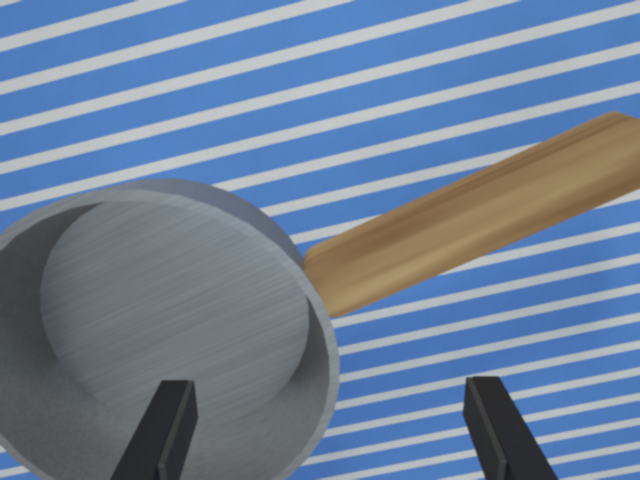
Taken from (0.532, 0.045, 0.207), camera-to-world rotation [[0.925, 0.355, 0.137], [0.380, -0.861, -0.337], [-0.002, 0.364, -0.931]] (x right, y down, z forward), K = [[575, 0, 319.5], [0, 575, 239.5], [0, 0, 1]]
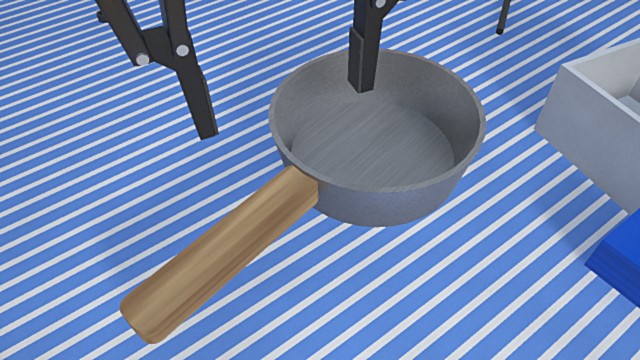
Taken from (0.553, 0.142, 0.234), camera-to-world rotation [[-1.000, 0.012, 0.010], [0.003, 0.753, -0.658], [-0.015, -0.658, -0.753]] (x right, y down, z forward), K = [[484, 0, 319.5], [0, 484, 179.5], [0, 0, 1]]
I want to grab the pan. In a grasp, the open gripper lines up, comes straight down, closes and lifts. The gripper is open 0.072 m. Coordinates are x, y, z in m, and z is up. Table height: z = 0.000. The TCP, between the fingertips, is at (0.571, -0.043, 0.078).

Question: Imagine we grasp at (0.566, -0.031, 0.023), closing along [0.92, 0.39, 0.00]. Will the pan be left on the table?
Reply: Yes.
